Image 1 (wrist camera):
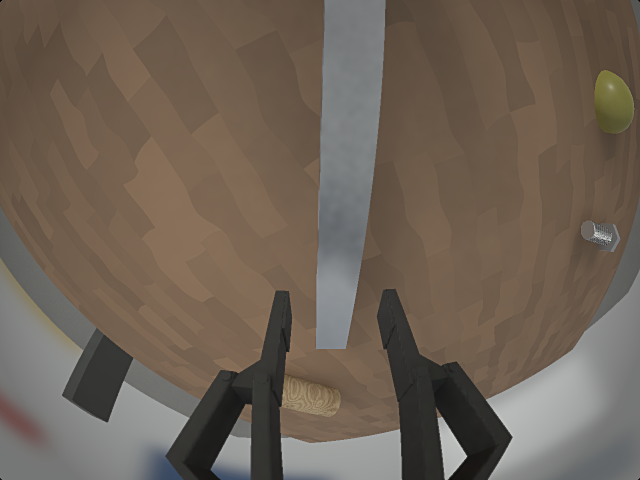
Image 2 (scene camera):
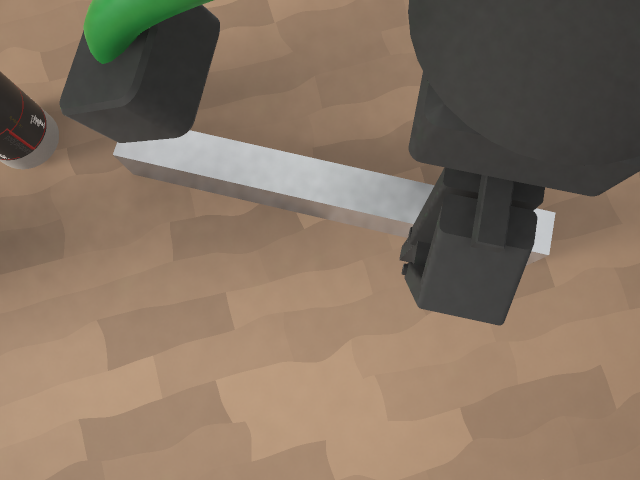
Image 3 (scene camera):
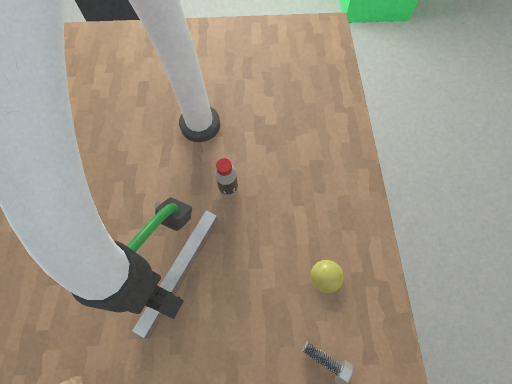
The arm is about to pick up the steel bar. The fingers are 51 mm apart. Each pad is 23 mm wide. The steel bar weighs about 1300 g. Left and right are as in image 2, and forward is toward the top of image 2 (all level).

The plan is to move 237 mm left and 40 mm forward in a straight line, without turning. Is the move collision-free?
No.
